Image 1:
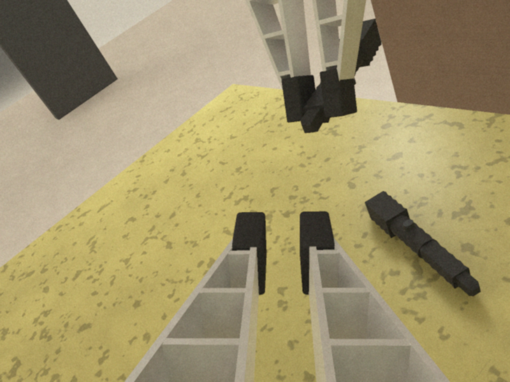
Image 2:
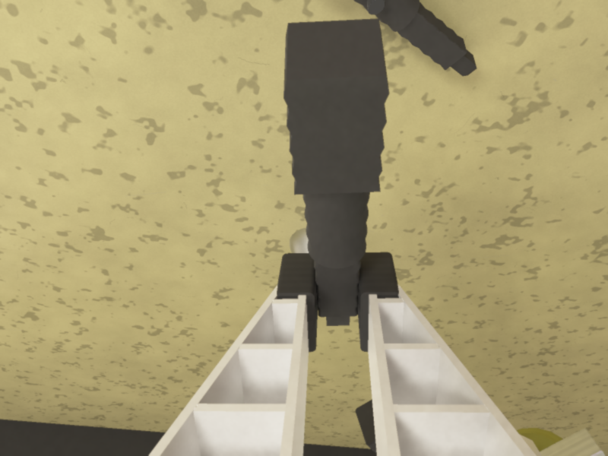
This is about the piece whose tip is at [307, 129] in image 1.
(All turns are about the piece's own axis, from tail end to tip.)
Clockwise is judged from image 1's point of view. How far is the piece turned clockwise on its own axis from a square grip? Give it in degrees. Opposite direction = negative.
1
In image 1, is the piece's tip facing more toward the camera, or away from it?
Toward
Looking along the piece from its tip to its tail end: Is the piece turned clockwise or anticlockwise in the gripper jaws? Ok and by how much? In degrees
Clockwise, 1°
